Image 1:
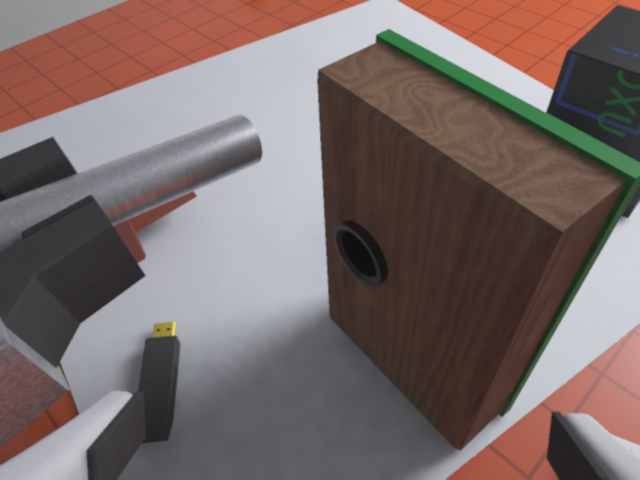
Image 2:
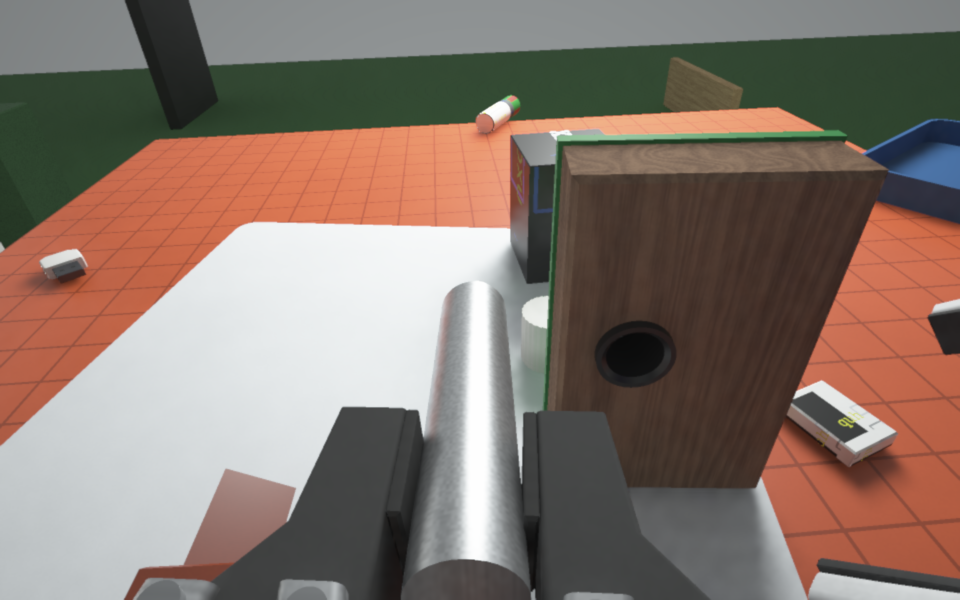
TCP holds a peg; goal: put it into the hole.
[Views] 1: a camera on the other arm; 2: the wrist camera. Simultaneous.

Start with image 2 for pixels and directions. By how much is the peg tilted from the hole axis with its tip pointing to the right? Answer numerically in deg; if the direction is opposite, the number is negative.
-3.2

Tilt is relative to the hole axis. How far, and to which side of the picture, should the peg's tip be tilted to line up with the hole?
3.2° to the right

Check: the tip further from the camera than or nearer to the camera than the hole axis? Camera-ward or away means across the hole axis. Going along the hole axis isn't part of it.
nearer

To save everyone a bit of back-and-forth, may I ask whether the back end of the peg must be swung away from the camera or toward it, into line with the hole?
Away

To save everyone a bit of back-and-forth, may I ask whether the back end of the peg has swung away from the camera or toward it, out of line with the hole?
Toward
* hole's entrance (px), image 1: (355, 256)
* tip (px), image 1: (247, 139)
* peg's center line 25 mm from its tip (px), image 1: (166, 171)
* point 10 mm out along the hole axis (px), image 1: (327, 275)
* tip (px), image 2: (473, 310)
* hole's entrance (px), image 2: (636, 358)
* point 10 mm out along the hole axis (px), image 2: (644, 386)
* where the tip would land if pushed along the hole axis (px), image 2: (474, 295)
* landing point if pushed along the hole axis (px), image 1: (265, 130)

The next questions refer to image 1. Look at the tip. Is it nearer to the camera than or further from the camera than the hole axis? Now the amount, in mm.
11 mm further
